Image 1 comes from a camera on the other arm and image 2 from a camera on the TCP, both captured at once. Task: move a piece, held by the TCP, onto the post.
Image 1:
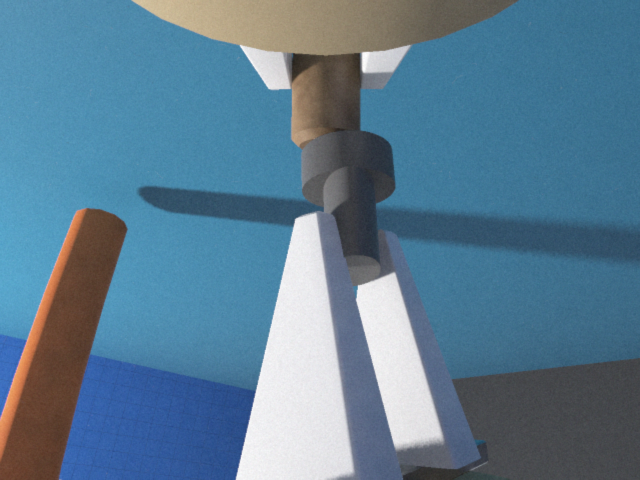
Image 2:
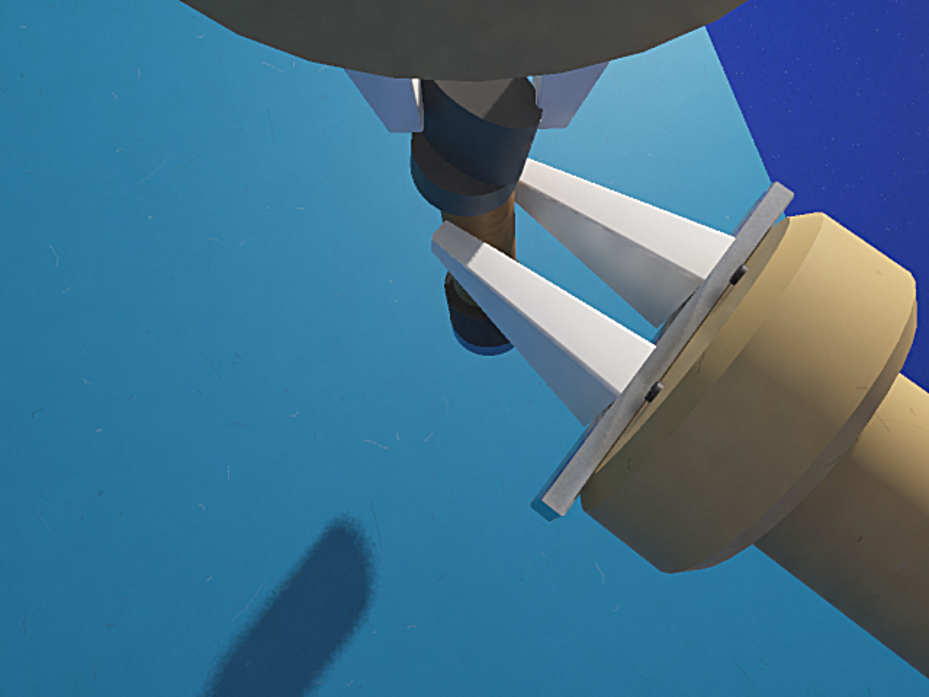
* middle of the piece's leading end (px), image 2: (465, 166)
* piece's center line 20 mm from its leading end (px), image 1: (350, 227)
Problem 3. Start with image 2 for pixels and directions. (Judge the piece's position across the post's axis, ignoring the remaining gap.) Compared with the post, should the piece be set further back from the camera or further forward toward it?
Further back
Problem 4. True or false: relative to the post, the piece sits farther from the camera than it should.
False
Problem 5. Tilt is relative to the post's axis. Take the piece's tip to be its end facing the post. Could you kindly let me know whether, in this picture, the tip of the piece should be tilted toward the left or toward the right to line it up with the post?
The tip should be tilted toward the right.
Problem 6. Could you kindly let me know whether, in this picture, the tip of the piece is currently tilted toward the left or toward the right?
The tip is tilted toward the left.
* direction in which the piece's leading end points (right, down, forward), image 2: [-0.09, 0.24, 0.97]
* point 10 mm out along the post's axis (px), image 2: (468, 121)
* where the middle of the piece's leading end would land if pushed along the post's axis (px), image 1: (346, 143)
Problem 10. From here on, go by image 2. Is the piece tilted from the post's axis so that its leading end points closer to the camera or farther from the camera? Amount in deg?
10.9 degrees farther
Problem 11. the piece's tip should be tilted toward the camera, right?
yes
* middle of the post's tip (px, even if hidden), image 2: (471, 153)
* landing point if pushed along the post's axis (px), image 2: (466, 174)
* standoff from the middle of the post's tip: 2.8 mm
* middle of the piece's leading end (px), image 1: (346, 154)
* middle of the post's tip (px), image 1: (326, 146)
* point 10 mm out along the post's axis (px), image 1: (326, 184)
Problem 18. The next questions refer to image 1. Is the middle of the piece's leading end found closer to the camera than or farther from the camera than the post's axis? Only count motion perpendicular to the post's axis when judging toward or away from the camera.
closer
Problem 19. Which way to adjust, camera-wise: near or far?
Far.
